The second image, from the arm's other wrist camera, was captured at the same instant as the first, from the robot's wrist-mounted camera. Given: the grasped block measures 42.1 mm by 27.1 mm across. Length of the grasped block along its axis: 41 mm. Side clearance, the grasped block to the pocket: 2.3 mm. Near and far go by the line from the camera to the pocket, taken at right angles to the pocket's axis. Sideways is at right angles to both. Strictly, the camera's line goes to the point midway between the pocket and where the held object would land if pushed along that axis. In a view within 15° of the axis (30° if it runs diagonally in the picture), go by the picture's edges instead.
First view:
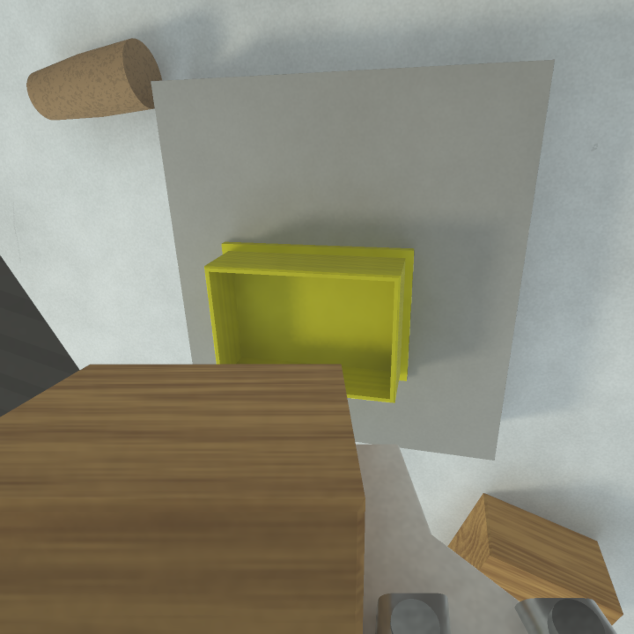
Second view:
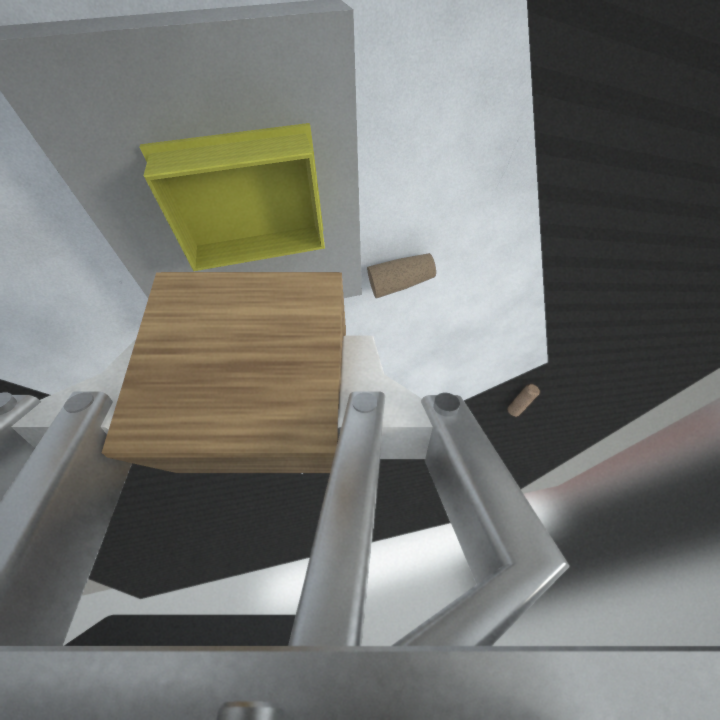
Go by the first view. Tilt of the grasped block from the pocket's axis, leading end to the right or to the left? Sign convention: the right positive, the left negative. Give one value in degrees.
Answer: -5
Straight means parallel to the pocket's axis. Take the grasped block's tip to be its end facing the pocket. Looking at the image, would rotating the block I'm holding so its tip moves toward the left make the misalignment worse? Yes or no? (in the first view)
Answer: Yes
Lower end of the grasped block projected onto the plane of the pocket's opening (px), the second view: (254, 216)
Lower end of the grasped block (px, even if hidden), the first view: (219, 437)
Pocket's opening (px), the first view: (299, 335)
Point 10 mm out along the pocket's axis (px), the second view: (249, 234)
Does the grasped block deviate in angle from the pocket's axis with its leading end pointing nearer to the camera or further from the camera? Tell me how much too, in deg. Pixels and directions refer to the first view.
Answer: 18 deg further
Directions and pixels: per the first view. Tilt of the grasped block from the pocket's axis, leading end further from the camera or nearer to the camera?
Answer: Further
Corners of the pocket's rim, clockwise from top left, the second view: (150, 180), (309, 158), (321, 246), (195, 268)
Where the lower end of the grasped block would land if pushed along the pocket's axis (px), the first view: (291, 335)
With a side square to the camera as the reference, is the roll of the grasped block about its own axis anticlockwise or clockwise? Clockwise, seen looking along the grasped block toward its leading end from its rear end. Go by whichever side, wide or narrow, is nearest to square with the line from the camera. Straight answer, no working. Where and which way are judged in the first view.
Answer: Anticlockwise
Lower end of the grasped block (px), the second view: (264, 303)
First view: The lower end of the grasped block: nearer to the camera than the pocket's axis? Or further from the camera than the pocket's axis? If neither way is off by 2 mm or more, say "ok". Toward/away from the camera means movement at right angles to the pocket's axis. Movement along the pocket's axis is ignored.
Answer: ok
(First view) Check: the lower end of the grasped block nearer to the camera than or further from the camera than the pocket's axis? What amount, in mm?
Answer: 1.2 mm further
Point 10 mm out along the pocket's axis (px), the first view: (288, 353)
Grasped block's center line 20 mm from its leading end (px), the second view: (255, 373)
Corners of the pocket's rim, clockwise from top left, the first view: (208, 271), (394, 281), (389, 399), (221, 380)
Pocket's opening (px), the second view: (247, 218)
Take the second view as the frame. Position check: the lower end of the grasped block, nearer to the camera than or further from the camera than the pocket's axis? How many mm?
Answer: 0.4 mm nearer
